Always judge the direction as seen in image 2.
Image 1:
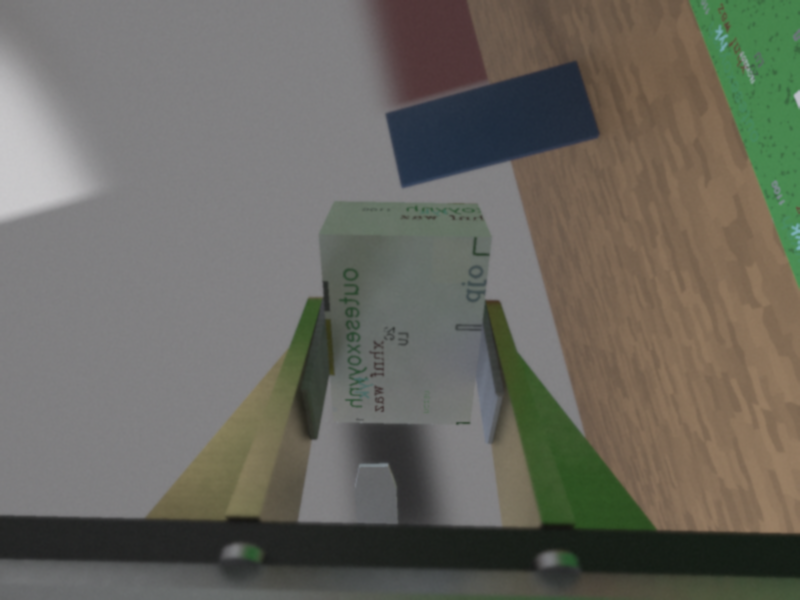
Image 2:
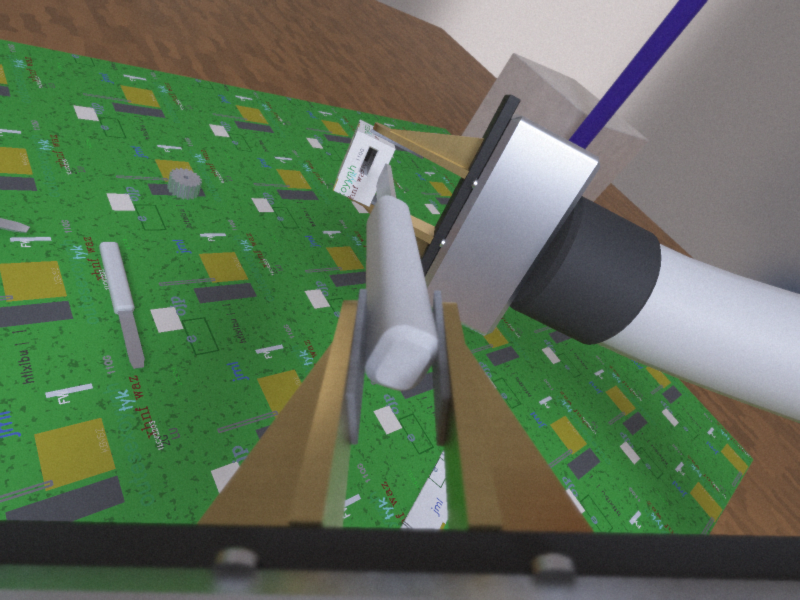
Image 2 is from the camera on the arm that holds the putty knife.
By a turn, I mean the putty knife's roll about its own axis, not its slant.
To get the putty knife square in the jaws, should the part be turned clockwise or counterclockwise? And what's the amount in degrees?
Counterclockwise, 26°
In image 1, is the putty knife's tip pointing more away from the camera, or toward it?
Toward
